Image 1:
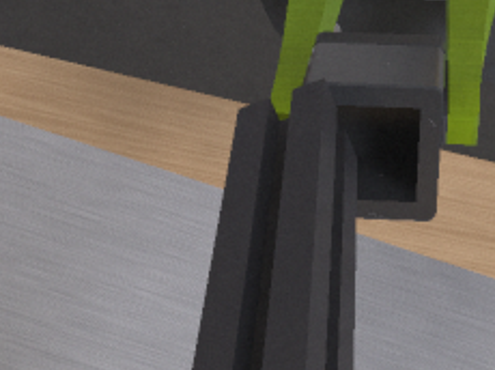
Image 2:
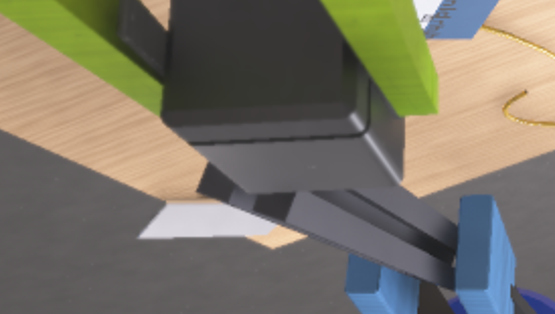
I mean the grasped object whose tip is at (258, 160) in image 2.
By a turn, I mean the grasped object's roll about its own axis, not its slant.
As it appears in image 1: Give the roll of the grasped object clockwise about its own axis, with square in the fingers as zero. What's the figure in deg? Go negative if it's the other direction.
-20

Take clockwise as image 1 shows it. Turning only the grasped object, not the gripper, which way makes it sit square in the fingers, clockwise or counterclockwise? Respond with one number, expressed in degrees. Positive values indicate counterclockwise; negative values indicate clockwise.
-20

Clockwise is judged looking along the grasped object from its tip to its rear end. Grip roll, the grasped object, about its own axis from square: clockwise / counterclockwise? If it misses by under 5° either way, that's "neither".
Clockwise
